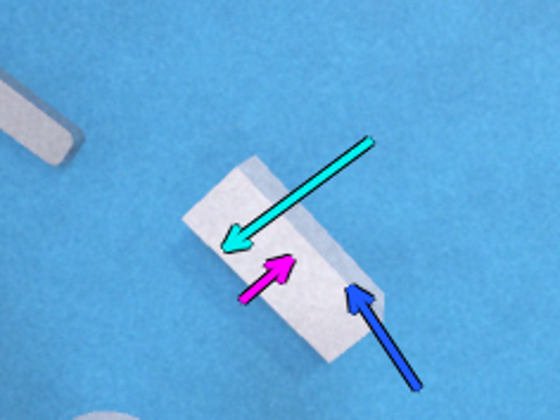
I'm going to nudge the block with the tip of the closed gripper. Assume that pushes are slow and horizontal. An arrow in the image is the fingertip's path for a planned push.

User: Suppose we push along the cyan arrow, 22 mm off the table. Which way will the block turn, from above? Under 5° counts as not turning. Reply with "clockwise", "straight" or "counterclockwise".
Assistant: counterclockwise
